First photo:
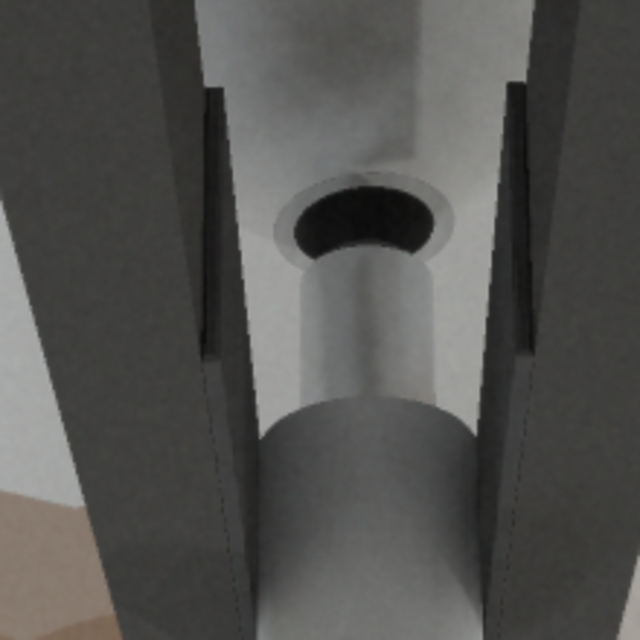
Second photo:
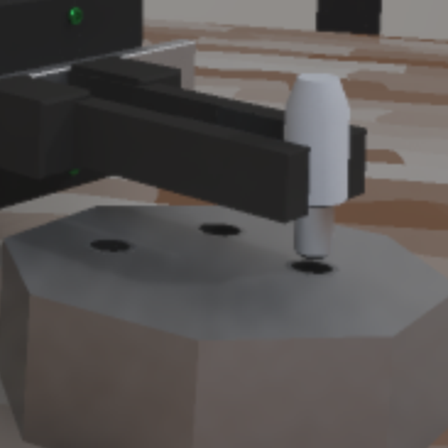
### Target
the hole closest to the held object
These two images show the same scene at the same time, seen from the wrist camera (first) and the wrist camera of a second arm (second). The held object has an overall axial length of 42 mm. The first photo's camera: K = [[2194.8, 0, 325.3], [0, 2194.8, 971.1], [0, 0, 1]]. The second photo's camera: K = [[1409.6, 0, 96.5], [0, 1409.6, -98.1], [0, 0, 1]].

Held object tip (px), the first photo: (366, 266)
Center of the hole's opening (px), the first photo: (364, 228)
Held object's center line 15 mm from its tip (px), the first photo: (368, 466)
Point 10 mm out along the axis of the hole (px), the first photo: (374, 358)
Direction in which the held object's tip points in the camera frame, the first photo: [0.00, -0.97, 0.26]
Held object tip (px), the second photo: (313, 255)
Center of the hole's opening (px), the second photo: (312, 267)
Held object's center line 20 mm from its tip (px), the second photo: (315, 170)
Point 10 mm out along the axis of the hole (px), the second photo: (314, 224)
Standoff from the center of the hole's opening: 2.9 mm
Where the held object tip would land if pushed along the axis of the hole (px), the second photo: (312, 267)
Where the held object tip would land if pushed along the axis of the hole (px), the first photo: (363, 229)
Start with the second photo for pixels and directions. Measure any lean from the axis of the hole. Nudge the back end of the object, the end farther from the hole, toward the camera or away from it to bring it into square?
Away from it
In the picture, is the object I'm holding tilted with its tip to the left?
No
